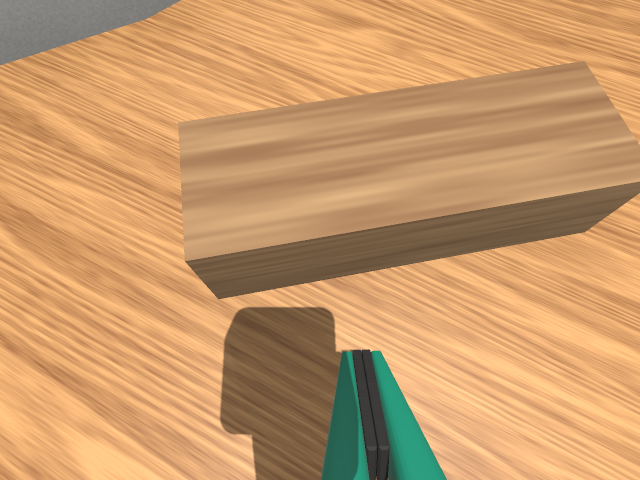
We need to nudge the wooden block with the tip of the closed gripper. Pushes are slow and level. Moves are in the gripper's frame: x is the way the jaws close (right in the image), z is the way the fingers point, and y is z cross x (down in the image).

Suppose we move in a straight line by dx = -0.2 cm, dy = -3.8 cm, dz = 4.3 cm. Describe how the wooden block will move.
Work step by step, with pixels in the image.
The push goes from (360, 363) to (339, 176).
In the image, it goes mostly up.
The center of mass is at (398, 181).
The push's line passes left of the center of mass.
Pushing up, left of the center of mass, turns it clockwise.
Answer: It slides, and turns clockwise by about 20° (seen from above).

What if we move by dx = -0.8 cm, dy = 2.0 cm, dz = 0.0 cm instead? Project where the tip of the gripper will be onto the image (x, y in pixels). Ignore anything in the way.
(329, 419)

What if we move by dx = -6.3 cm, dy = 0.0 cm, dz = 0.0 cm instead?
(117, 371)
